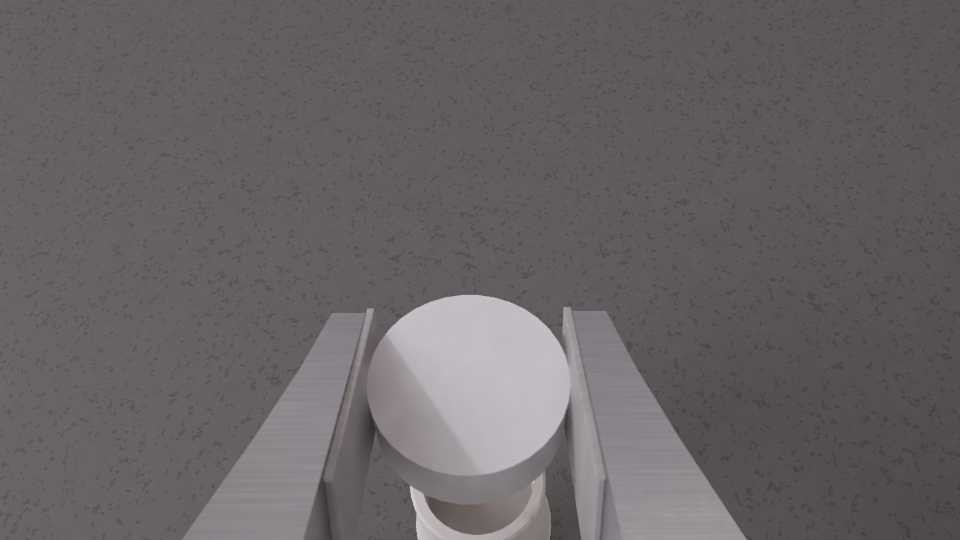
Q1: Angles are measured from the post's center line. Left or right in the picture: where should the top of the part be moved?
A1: Left

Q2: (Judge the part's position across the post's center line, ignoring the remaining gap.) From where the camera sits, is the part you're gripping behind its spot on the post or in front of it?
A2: Behind
